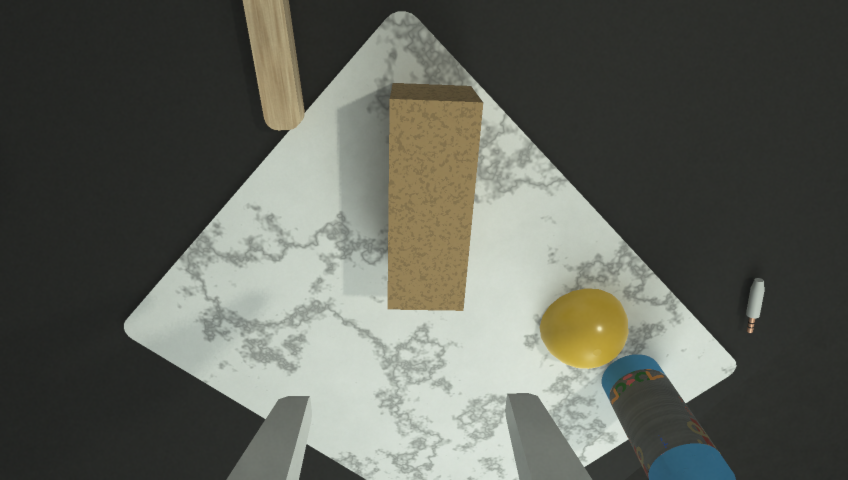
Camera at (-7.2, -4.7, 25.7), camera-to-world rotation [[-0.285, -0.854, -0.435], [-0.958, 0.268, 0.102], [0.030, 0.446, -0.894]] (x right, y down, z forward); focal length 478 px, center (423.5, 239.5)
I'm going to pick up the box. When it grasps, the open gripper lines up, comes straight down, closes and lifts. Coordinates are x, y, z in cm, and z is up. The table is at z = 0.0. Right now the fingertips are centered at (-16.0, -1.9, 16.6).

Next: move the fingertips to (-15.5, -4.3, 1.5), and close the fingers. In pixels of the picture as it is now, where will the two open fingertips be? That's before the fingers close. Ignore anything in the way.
(400, 170) and (495, 170)

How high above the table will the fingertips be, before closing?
1.5 cm

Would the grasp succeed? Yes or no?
No

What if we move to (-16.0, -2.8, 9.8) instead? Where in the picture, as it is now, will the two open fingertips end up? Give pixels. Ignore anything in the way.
(365, 264) and (496, 264)
